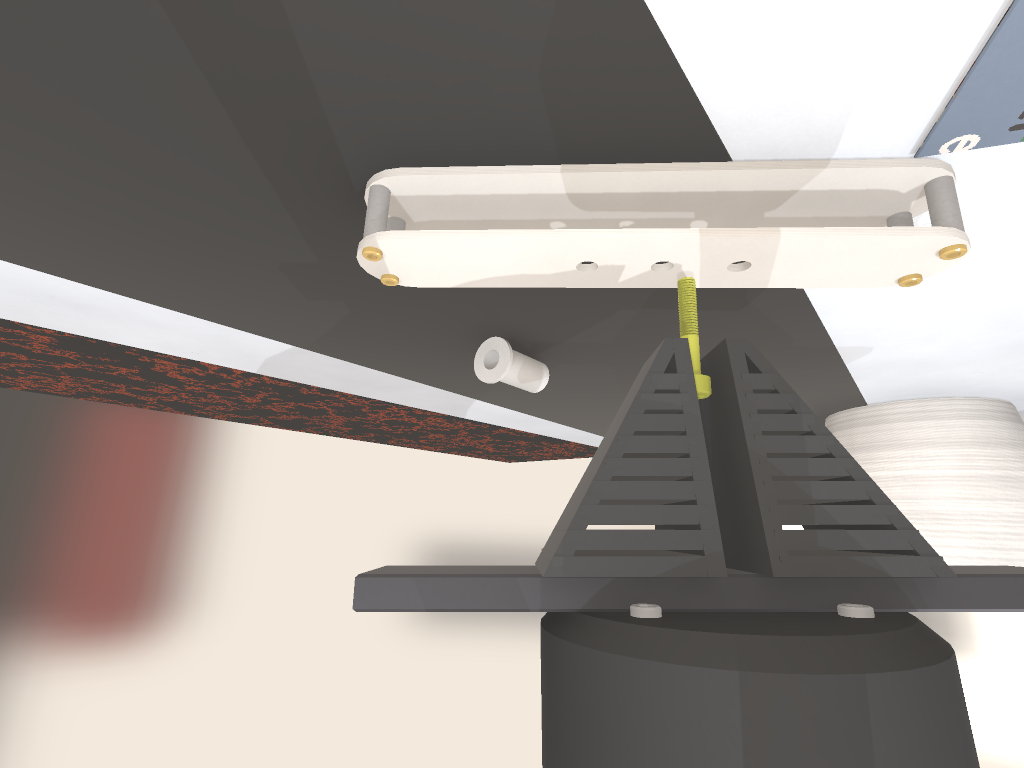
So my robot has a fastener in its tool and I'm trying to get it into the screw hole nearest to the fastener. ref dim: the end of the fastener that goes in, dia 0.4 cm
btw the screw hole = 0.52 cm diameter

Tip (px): (686, 280)
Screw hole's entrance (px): (662, 266)
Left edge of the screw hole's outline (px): (650, 268)
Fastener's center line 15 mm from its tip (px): (689, 342)
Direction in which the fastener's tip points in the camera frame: [0.04, -0.97, 0.26]
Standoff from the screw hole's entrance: 4.8 mm
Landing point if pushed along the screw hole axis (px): (685, 261)
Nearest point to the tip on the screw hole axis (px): (662, 285)
